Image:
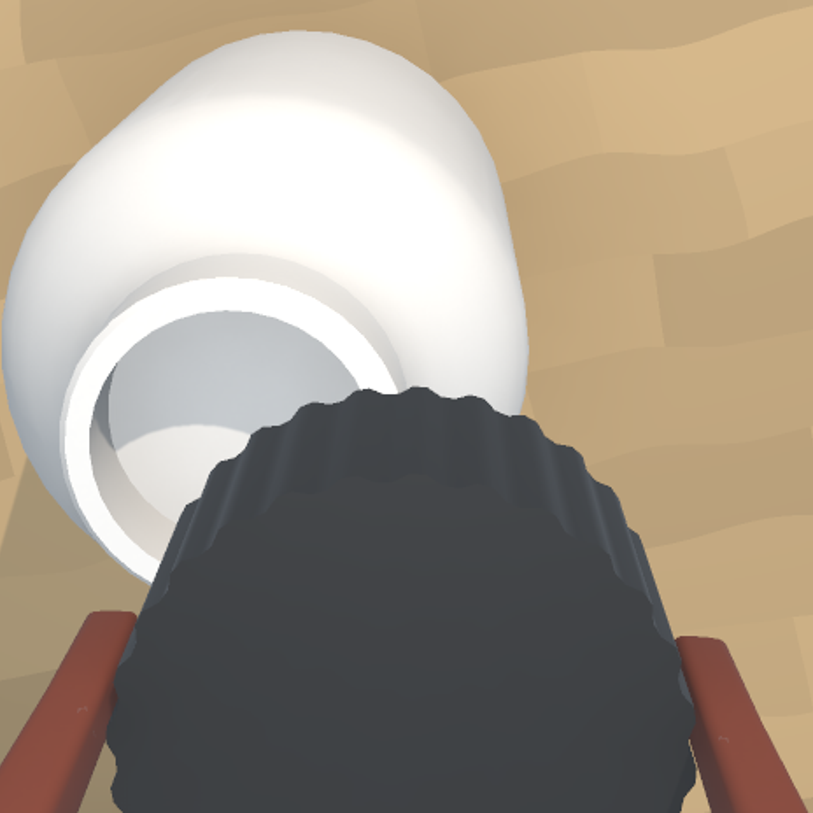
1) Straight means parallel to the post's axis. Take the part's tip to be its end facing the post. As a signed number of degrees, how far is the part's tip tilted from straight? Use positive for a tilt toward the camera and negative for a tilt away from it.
-2.1°
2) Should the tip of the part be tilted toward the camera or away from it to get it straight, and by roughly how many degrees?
Toward the camera, 2.1°
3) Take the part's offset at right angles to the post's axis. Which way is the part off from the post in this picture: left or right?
right
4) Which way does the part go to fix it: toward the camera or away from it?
Toward the camera, 0.8 mm.
